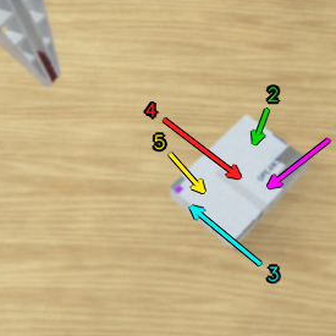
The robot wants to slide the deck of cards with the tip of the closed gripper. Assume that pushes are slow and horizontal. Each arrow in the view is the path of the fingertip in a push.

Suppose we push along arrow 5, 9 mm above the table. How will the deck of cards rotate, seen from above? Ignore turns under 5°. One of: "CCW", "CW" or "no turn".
CCW
